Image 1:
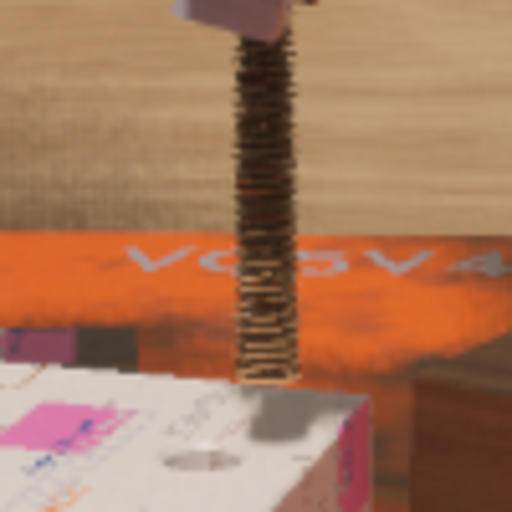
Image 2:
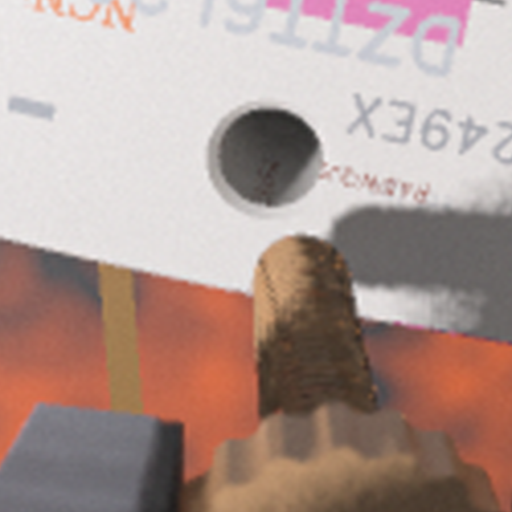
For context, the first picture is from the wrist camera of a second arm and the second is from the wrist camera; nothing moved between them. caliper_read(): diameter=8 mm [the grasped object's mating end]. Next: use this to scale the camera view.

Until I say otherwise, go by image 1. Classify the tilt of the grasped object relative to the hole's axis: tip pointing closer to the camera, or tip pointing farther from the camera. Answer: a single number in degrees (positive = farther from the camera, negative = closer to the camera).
-6
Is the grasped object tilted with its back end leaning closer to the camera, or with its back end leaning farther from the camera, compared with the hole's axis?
Farther
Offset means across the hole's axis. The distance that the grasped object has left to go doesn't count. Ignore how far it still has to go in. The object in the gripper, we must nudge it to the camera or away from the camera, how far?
To the camera, 2.2 mm.
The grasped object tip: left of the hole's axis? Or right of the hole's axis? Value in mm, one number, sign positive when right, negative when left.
+7.7
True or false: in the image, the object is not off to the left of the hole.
True
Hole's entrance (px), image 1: (202, 455)
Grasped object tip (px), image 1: (268, 379)
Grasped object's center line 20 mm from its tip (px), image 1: (265, 209)
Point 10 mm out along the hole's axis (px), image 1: (201, 374)
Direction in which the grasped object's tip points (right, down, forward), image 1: [0.02, 0.99, 0.17]
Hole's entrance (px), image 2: (269, 160)
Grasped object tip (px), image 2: (300, 277)
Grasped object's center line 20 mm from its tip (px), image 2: (313, 372)
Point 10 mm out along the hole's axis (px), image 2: (259, 196)
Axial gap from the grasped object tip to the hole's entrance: 8.6 mm
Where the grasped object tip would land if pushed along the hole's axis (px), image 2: (307, 242)
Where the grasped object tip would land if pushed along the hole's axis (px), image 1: (268, 448)
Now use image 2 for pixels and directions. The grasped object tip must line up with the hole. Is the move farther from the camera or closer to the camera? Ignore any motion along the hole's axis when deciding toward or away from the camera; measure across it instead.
Closer
